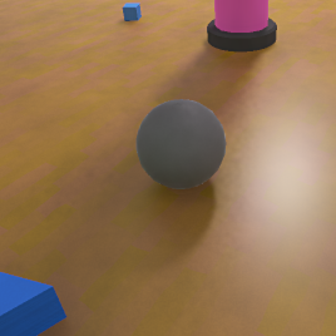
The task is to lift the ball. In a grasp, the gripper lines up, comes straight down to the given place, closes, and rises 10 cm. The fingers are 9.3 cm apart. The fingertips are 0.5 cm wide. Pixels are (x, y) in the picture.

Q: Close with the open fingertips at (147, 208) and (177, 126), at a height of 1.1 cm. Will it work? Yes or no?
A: Yes
